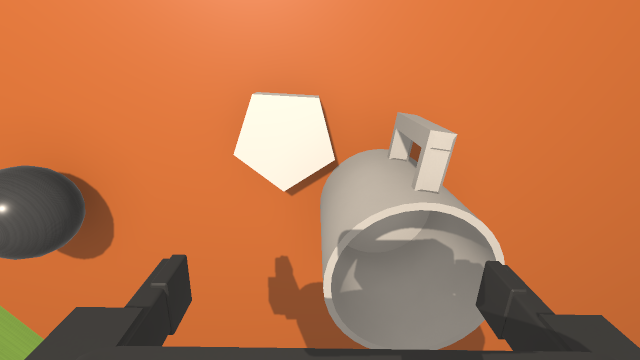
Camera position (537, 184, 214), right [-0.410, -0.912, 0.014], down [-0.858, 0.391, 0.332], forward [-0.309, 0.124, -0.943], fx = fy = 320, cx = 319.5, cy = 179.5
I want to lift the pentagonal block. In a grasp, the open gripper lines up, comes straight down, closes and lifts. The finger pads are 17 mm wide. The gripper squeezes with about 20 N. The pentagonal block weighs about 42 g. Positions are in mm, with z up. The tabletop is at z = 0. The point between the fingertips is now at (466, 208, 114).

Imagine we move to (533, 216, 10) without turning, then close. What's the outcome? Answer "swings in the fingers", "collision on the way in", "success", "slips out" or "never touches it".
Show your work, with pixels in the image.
Open fingertips: (181, 93) and (357, 98)
Their height above the table: 10 mm
Way in: clear.
The fingers overlap it by 7 mm from their tips.
Width at the pads: 44 mm
Once gripped, the pads press on it about 20° from head-on.
Weight: about 42 g
Center of mass: (285, 138), 24 mm horizontally from the middle of where it's gripped
The pads can hold that.
Answer: success
